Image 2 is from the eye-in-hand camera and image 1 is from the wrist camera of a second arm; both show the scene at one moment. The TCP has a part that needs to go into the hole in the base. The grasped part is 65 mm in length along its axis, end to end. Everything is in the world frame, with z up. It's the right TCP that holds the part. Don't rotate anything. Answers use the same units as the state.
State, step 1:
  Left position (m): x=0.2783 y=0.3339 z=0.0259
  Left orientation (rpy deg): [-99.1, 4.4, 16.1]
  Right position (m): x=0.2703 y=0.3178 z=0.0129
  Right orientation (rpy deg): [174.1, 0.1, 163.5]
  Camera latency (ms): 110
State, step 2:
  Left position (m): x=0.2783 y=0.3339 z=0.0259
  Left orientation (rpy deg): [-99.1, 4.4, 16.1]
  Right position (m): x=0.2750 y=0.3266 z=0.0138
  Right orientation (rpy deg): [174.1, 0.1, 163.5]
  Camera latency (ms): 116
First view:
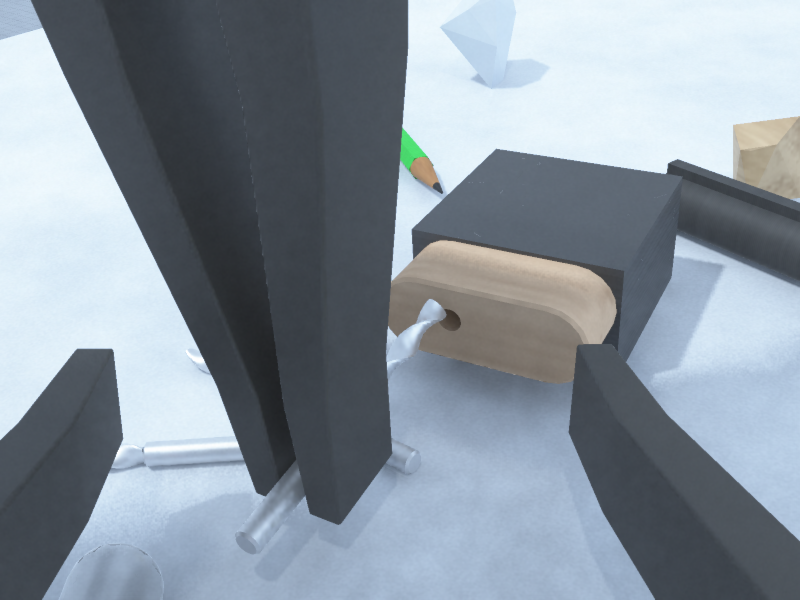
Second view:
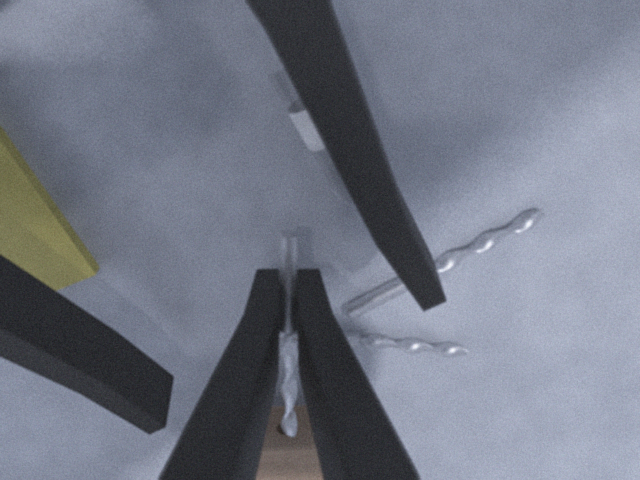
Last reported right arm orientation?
[174.1, 0.1, 163.5]
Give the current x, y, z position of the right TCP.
x=0.2750 y=0.3266 z=0.0138
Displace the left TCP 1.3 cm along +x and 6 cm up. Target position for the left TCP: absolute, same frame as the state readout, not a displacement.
x=0.2913 y=0.3339 z=0.0859
